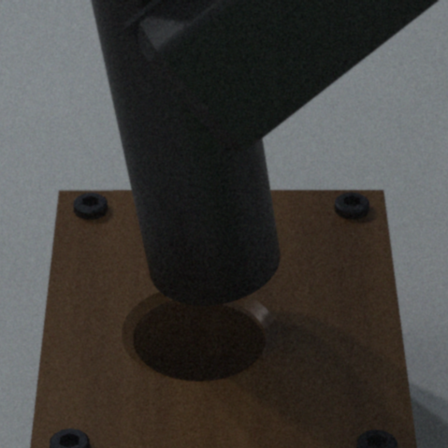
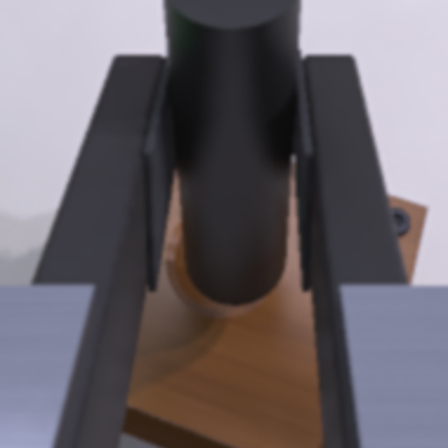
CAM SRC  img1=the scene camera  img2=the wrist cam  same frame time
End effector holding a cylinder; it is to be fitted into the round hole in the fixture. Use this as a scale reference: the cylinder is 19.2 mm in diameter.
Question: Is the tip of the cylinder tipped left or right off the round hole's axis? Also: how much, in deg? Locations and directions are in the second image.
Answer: Left, 1°

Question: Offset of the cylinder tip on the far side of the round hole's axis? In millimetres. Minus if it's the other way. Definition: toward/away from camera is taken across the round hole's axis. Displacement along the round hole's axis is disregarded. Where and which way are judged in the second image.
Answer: -4

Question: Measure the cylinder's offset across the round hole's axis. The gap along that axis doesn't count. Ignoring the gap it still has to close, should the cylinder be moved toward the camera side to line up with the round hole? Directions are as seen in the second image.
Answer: No

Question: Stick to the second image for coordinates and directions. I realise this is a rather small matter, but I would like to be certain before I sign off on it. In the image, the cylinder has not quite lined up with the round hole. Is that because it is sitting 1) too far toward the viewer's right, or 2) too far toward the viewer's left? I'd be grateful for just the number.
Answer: 1

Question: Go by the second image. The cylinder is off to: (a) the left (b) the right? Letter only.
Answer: b

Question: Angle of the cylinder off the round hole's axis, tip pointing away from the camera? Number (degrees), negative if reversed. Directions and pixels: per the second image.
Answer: -8

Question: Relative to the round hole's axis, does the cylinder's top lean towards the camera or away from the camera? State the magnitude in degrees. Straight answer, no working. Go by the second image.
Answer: Away, 8°
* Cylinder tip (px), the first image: (214, 261)
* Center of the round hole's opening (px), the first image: (199, 332)
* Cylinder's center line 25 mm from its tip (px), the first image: (188, 122)
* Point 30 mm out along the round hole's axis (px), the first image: (198, 163)
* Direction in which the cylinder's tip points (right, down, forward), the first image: [0.17, 0.76, 0.63]
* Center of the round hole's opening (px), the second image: (223, 256)
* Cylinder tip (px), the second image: (235, 255)
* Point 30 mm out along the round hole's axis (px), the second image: (218, 194)
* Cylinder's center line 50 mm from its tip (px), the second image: (233, 87)
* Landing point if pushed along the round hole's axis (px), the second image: (236, 274)
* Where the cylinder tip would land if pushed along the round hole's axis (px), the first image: (214, 316)

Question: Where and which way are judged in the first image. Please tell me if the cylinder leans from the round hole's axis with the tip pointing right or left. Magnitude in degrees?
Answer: Right, 8°

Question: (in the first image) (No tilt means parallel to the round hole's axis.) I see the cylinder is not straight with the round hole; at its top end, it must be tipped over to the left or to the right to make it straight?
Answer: It must be tipped to the right.
